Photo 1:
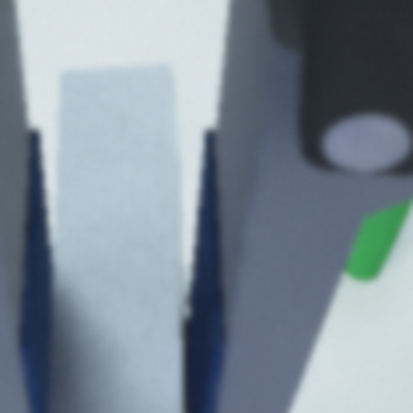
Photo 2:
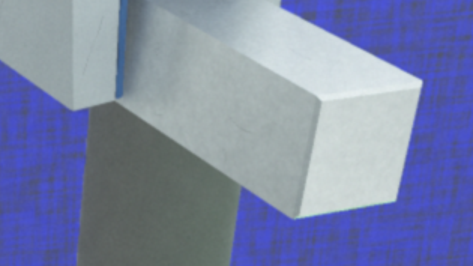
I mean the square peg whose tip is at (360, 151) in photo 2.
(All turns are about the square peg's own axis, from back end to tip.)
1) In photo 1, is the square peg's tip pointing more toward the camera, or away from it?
Away
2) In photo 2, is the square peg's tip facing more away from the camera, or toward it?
Toward
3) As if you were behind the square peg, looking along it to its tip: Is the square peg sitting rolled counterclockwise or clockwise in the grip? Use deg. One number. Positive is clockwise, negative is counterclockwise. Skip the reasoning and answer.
-6
